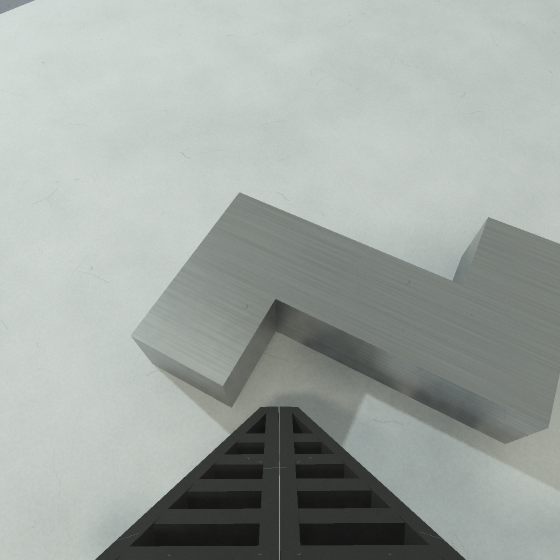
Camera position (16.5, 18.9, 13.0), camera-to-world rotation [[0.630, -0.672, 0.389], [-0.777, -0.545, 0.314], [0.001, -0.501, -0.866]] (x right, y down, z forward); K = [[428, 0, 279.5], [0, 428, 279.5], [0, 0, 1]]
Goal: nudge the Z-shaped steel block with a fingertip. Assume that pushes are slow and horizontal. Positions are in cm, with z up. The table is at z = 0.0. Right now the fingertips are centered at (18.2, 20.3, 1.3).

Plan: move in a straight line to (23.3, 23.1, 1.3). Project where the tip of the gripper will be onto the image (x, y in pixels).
(311, 246)

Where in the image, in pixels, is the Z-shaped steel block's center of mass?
(363, 309)

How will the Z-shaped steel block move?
It slides, and turns clockwise by about 30° (seen from above).
